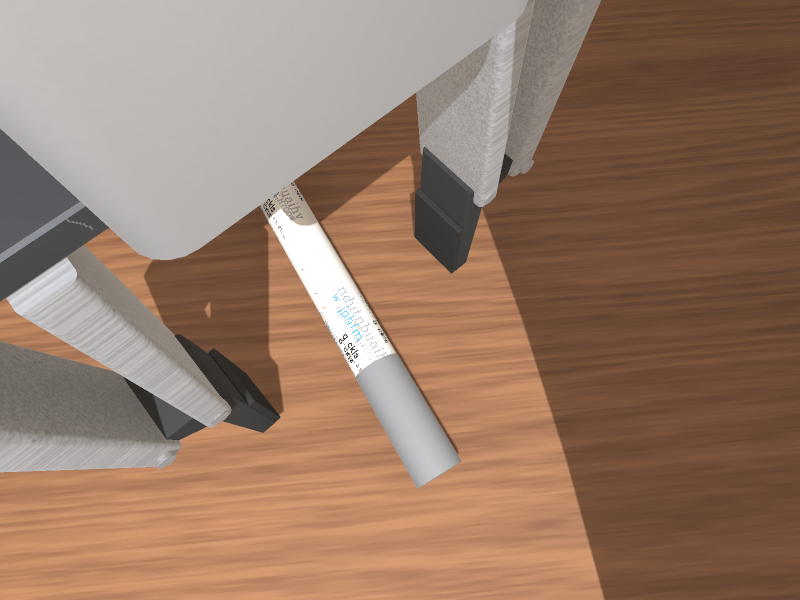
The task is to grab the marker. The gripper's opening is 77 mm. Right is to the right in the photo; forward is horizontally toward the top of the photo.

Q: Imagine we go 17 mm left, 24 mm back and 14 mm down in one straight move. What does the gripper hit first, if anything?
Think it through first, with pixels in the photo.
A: Path of the gripper's tip: [351, 322] to [306, 397]
Height above the table: 6 mm to -8 mm
After 15 mm, a finger hits the table at [395, 271].
Answer: The table
